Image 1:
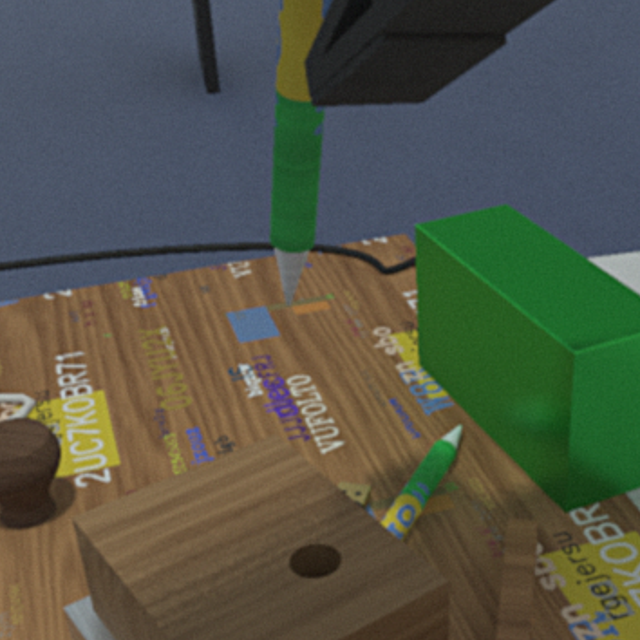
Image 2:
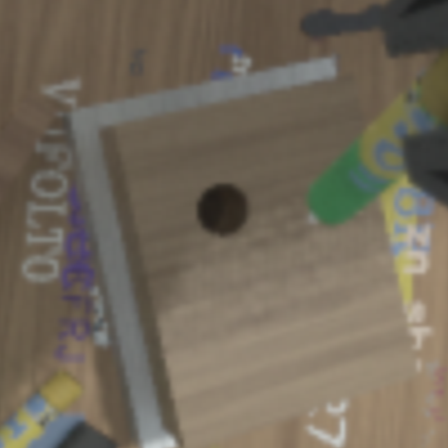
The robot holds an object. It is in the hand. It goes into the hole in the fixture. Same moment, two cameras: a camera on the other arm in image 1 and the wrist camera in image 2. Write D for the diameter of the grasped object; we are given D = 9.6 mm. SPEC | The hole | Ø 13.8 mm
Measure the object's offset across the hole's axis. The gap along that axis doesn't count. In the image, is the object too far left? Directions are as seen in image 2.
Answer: No
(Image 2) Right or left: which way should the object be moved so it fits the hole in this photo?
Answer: left
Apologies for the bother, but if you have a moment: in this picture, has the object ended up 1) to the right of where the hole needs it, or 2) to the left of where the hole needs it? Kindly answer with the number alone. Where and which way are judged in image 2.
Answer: 1
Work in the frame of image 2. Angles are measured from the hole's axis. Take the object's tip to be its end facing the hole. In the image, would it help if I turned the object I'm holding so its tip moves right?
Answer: No
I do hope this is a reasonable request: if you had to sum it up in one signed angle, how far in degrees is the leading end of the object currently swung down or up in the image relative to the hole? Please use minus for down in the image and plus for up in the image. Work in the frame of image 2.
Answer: -14°
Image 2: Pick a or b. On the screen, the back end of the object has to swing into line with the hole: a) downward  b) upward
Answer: a
